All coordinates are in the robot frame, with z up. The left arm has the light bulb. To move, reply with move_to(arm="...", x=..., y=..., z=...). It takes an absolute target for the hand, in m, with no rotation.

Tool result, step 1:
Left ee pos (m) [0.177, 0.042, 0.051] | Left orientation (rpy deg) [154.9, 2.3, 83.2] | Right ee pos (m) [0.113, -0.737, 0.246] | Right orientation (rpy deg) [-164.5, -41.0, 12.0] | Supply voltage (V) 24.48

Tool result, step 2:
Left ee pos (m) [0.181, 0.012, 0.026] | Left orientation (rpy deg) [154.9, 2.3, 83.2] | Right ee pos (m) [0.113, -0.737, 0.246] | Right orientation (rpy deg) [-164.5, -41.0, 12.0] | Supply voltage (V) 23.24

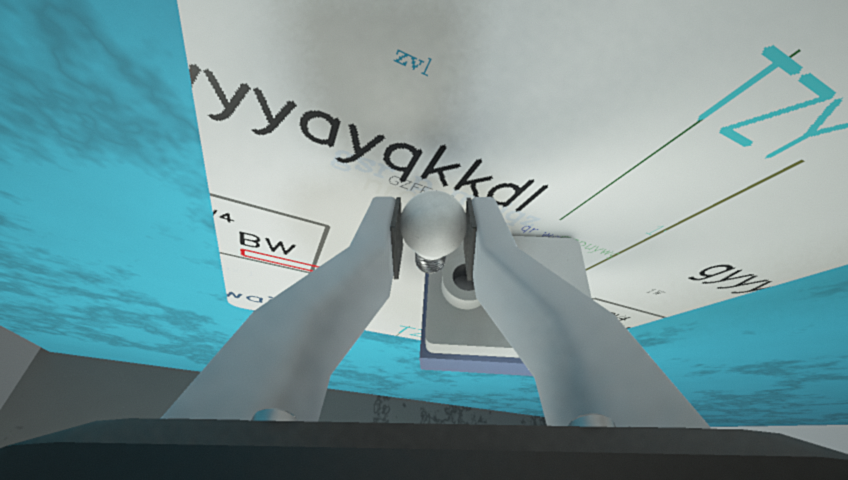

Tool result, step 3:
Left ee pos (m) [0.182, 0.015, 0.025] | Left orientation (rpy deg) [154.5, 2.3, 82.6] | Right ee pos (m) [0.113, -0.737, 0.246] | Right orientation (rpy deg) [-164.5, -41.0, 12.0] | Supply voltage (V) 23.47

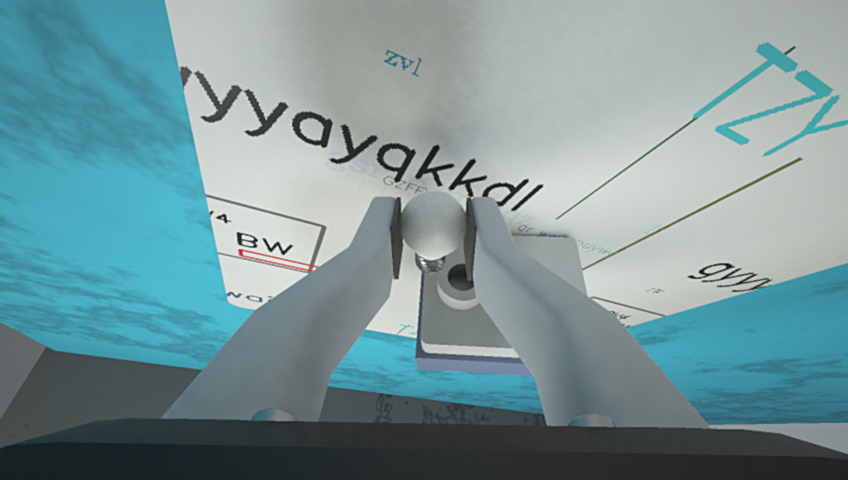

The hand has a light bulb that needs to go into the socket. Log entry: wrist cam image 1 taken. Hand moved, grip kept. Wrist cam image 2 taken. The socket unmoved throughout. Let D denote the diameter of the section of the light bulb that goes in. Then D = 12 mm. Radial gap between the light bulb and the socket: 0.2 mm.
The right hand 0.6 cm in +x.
move_to(arm="right", x=0.119, y=-0.737, z=0.246)
